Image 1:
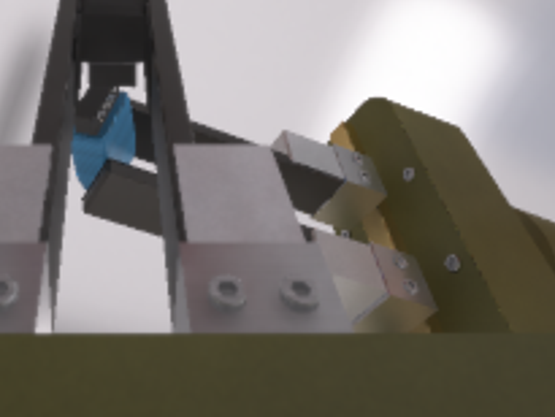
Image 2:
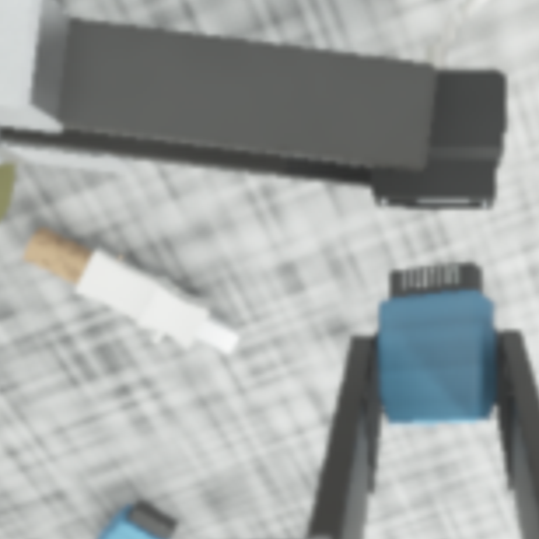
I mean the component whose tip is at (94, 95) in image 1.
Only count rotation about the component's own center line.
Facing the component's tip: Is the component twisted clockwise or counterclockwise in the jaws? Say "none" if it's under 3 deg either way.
clockwise
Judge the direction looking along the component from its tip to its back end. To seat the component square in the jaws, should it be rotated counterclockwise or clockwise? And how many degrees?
counterclockwise, 21 deg
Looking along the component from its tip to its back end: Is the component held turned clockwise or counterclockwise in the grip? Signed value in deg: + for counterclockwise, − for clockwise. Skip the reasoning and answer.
-21
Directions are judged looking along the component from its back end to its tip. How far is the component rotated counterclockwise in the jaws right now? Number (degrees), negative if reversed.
21
